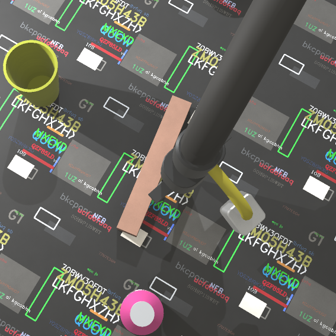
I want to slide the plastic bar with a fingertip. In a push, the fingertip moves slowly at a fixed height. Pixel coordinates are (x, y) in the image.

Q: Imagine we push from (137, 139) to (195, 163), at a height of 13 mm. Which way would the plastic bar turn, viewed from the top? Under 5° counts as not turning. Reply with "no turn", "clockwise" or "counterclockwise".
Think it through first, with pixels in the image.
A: In the image, it goes mostly right.
The center of mass is at (154, 166).
The push's line passes above the center of mass.
Pushing right, above the center of mass, turns it clockwise.
Answer: clockwise
